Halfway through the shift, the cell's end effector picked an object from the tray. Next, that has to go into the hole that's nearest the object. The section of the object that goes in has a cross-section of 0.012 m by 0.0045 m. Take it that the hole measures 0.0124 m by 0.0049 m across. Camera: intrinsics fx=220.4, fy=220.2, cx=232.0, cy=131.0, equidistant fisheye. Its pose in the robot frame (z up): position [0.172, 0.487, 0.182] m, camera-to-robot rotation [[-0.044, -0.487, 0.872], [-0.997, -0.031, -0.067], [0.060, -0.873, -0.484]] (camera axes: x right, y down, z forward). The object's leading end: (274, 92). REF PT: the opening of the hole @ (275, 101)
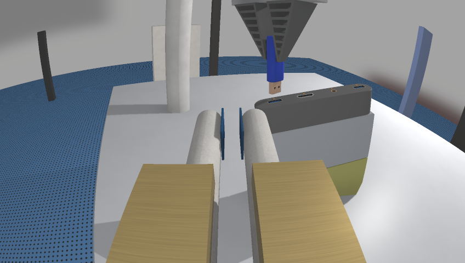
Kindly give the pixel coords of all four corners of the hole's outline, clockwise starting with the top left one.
(267, 101), (281, 98), (282, 100), (268, 103)

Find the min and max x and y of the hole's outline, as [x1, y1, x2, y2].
[267, 98, 282, 103]

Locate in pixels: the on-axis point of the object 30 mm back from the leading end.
(275, 60)

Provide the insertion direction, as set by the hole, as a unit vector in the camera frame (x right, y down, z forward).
[0.19, 0.85, 0.49]

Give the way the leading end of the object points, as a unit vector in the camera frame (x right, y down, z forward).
[0.05, 0.87, 0.48]

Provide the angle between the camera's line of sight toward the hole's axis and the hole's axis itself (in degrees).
66.9°

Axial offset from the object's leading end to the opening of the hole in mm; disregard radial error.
5.2 mm

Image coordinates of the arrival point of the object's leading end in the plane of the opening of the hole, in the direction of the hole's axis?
(275, 97)

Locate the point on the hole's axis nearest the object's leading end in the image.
(274, 95)

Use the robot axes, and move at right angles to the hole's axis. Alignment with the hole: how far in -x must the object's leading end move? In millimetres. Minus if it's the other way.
+7.2

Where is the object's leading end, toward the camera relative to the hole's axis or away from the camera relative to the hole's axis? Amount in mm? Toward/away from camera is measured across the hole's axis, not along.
Unclear from this view: somewhere between 4.0 mm away and 14.0 mm away. A closer look or another angle would help.

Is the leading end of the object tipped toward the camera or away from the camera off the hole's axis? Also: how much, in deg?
Toward, 1.9°

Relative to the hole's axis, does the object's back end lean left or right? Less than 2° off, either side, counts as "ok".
Right

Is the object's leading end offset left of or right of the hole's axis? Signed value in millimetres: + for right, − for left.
+0.8

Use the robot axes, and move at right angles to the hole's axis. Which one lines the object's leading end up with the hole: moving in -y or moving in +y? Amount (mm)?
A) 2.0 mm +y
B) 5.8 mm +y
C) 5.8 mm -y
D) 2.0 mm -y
A

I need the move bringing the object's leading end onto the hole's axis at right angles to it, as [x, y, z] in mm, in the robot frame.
[-7.2, 2.0, -0.5]

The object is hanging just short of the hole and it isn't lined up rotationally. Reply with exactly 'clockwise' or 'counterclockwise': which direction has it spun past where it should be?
counterclockwise

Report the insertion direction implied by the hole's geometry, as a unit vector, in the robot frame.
[0.00, -0.25, -0.97]
